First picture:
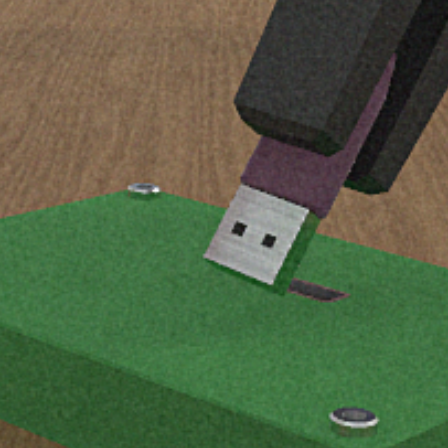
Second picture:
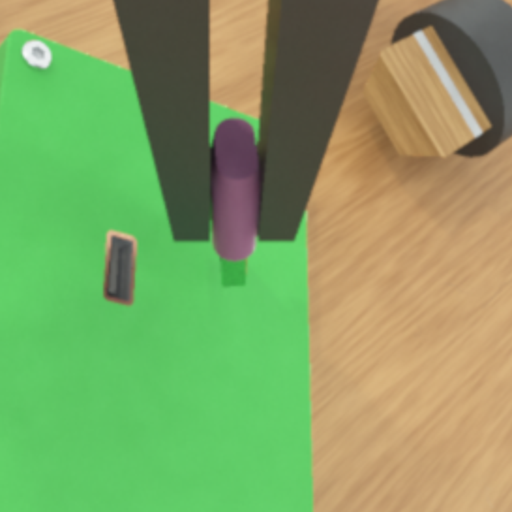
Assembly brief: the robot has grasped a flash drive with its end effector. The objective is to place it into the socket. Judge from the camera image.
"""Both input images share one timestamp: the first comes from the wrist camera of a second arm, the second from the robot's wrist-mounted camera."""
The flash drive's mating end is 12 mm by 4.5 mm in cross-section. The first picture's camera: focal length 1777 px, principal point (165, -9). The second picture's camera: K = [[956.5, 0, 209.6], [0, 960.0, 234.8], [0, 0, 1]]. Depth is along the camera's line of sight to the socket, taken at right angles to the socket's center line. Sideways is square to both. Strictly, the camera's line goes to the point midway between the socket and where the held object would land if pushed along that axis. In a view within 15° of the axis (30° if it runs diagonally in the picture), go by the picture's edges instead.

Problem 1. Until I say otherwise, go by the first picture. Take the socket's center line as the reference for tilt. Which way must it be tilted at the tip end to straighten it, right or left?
right
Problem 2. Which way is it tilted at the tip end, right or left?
left
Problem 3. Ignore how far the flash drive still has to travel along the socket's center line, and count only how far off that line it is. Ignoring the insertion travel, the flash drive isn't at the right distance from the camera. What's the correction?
Move it farther from the camera.
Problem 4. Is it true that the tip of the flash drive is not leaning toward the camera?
No
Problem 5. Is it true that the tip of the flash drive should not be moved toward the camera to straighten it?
Yes
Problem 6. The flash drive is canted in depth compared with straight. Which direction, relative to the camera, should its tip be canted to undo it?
Away from the camera
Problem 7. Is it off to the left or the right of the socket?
left
